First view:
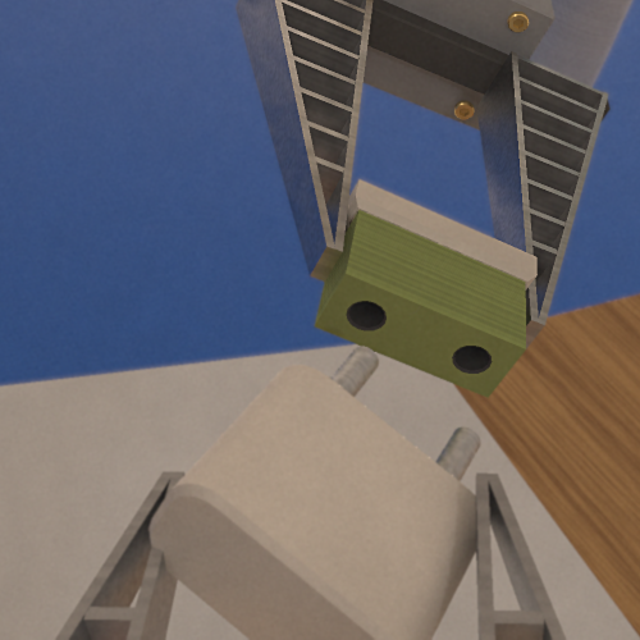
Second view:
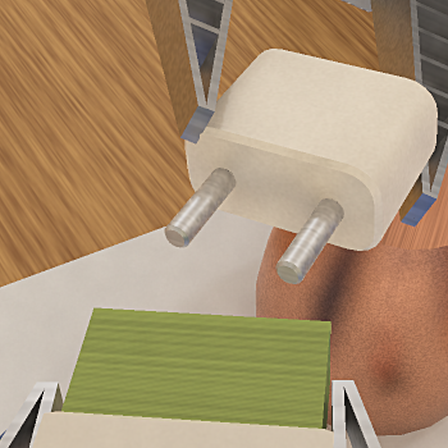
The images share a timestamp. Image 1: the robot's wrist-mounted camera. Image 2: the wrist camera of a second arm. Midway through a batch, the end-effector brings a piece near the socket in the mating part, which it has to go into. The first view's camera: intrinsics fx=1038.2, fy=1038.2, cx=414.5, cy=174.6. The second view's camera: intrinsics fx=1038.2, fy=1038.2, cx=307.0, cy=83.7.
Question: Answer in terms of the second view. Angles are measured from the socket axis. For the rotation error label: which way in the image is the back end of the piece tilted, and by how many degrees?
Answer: Right, 21°
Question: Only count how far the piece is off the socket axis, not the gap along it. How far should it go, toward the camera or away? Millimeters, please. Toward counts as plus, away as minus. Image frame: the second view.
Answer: -2.2 mm
